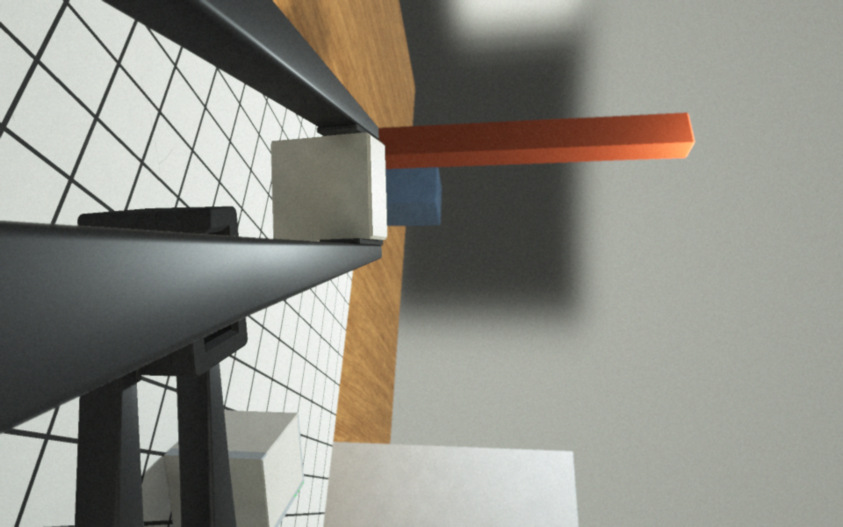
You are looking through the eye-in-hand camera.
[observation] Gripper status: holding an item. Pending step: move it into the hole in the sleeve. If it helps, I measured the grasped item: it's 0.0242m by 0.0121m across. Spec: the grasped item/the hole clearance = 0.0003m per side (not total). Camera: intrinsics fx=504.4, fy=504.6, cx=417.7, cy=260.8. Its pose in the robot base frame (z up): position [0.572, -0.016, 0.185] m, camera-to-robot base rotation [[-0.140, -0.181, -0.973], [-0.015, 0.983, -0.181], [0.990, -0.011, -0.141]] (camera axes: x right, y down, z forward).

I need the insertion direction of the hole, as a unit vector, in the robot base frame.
[-0.01, -0.01, -1.00]
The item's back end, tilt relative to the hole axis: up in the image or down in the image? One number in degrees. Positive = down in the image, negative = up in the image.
-1
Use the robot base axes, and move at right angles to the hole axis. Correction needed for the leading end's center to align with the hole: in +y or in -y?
+y
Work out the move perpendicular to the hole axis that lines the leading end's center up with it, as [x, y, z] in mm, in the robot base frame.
[5.8, 24.0, -0.2]
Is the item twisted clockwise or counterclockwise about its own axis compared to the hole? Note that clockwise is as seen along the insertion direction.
clockwise
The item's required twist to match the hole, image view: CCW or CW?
CCW
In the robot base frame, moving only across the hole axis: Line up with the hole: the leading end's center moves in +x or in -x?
+x
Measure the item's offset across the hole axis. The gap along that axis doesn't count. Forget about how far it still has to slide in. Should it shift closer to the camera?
Yes
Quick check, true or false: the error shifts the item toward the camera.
False
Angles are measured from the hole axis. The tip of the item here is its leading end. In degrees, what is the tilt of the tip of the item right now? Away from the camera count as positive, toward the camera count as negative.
+4°
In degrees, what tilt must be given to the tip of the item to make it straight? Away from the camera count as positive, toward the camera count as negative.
-4°
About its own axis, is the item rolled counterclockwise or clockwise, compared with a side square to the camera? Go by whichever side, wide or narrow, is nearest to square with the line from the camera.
clockwise
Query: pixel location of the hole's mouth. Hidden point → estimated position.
(217, 286)
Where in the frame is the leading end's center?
(282, 194)
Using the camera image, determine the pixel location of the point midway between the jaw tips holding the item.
(364, 194)
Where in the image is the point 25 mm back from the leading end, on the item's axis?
(377, 188)
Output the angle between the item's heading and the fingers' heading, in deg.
90°
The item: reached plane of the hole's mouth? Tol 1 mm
no
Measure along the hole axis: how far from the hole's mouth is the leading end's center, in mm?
11.9 mm
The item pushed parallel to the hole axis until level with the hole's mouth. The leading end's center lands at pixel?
(238, 195)
